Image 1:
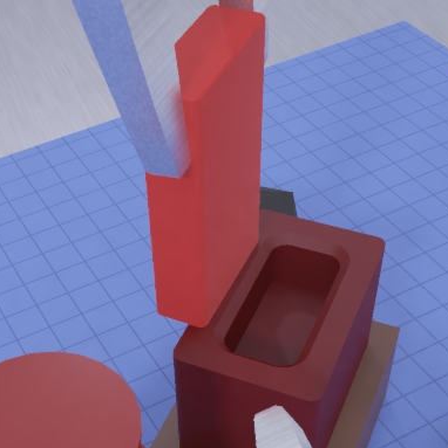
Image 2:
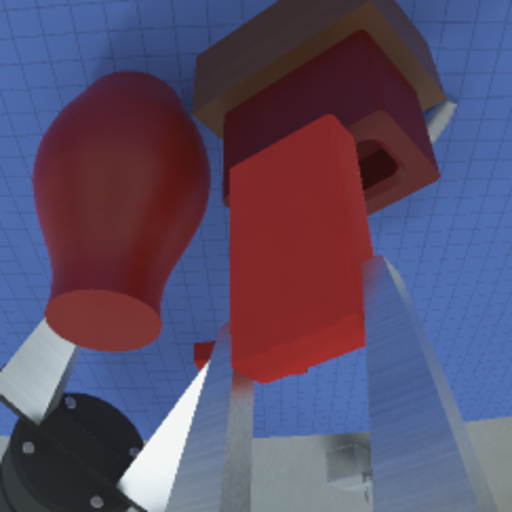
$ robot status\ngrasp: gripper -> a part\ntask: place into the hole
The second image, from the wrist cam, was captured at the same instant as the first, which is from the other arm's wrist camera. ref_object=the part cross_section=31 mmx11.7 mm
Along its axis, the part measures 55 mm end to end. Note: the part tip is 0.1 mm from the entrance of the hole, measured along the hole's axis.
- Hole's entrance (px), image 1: (284, 294)
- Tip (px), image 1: (209, 275)
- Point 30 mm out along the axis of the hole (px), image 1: (292, 183)
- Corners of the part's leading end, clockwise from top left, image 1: (213, 226), (260, 238), (204, 330), (154, 314)
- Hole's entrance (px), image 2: (331, 189)
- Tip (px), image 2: (290, 154)
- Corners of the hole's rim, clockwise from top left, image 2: (259, 203), (372, 140), (404, 175), (295, 232)
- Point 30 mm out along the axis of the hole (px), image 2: (343, 284)
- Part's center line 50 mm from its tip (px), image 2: (305, 331)
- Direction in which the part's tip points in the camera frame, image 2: [-0.07, -0.73, 0.68]
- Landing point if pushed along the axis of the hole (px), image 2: (290, 154)
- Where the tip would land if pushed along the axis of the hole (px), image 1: (209, 275)
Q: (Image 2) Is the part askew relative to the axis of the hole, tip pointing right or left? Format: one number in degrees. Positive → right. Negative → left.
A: 0
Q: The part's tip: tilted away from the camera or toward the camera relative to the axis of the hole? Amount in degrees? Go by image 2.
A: 0 degrees
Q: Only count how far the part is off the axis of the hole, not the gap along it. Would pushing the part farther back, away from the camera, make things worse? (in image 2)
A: No
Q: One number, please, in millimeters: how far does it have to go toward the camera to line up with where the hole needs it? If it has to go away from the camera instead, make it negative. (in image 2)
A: -14.5 mm
